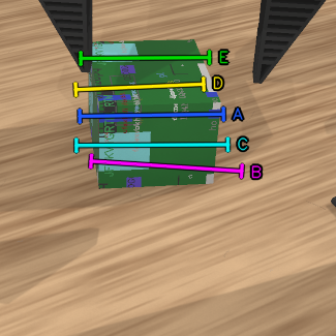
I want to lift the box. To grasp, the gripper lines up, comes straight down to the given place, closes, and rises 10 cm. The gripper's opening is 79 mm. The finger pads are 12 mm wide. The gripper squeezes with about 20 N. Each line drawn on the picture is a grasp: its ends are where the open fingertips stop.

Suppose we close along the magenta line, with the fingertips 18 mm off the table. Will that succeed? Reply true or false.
false
